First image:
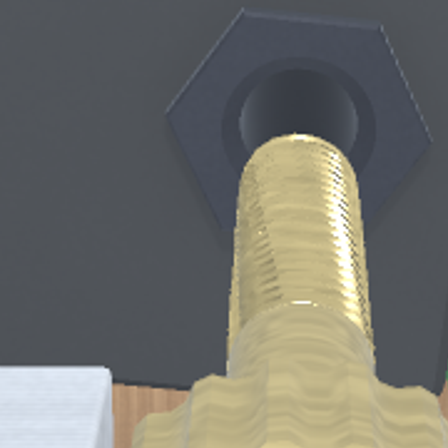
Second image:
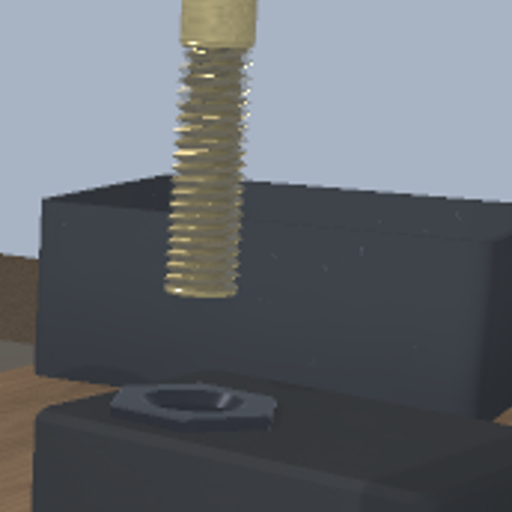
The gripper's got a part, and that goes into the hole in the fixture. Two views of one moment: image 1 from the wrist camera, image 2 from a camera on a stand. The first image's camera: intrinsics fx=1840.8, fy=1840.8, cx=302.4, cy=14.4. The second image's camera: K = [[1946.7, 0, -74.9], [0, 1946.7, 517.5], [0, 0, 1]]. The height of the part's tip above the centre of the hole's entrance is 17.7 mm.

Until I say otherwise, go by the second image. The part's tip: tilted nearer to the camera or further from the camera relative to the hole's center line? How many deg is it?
0.5° nearer
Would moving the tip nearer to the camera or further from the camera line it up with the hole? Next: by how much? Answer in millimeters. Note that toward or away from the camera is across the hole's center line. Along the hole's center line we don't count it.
0.3 mm further
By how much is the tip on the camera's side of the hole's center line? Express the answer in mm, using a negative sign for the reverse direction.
0.3
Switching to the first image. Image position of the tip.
(298, 187)
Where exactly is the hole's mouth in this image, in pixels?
(298, 130)
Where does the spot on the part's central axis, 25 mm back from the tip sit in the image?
(299, 295)
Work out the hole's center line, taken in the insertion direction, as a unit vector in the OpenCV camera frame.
[0.00, -0.28, 0.96]
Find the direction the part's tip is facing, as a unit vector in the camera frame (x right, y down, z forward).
[-0.01, -0.28, 0.96]
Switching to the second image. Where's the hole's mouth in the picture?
(193, 400)
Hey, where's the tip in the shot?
(200, 292)
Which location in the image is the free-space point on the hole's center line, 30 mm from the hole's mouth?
(206, 214)
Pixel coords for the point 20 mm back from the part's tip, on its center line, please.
(208, 165)
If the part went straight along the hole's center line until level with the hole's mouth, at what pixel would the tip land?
(193, 400)
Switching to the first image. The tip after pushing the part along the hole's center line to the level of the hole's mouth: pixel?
(298, 128)
